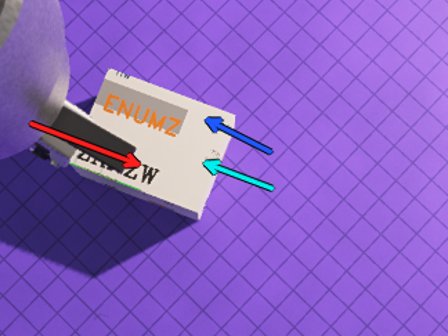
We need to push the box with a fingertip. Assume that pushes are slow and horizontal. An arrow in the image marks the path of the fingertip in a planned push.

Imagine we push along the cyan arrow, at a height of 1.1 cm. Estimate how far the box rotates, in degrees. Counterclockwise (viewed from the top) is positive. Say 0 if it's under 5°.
0
